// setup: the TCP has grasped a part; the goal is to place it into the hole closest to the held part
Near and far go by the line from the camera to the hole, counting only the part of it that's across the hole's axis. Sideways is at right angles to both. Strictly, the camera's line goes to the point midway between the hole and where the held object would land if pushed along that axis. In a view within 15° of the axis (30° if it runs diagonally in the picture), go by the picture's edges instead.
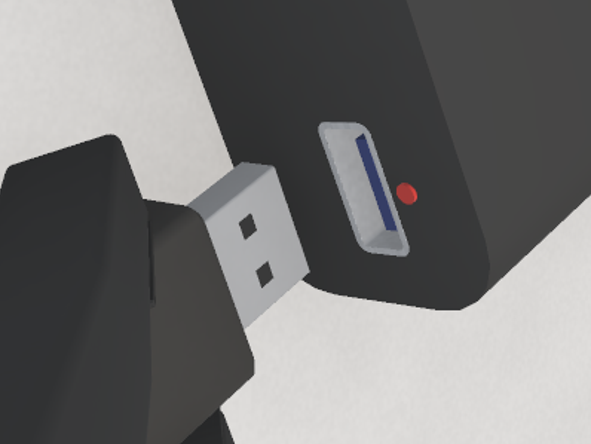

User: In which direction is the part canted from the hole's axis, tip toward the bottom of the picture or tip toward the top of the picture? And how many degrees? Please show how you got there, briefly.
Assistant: Tip at [276, 216]
10 mm back along its center line: [209, 272]
If it were straight, that would be at [207, 269]
The difference has a component of 3.4 px toward the bottom of the picture
At about 10.88 px/mm, that's 3.4 / 10.88 = 0.3 mm
Its back end leans asin(0.3 / 10) = 2° that way, so its tip points toward the top of the picture
Final answer: 2 deg up
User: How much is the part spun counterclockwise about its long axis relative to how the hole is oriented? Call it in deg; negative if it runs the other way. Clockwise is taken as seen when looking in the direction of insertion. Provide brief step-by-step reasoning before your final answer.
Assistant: Across its tip, its midline runs from [258, 162] to [294, 268]
Matched to the hole, that would run from [255, 162] to [297, 268]
So it's rolled about 4° clockwise
Final answer: -4
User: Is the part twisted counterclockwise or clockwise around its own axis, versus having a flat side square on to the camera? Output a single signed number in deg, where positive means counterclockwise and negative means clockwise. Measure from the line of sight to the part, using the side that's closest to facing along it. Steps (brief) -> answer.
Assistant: Across its tip, its midline runs from [258, 162] to [294, 268]
Square to the camera, that would run from [237, 168] to [317, 264]
So it's rolled about 33° clockwise
Final answer: -33
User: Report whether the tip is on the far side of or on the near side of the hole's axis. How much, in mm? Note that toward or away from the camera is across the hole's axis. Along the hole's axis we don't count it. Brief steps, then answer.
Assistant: Tip at [276, 216], hole at [363, 189]
Gap along the axis ≈ 3.2 mm
Pushed straight in, it lands at [297, 200]
Its miss has a component of 58.4 px to the far side
Scale that way ≈ 6.4 px/mm
Offset = 58.4 / 6.4 = 9.1 mm
Final answer: 9.1 mm to the far side
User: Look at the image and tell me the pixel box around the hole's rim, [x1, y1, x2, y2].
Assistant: [322, 128, 405, 250]
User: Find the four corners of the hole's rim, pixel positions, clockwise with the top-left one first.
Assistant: [322, 128], [363, 129], [405, 250], [364, 245]
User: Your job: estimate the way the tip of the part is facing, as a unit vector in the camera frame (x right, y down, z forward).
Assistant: [0.67, -0.45, 0.59]
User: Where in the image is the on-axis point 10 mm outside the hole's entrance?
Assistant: [295, 243]
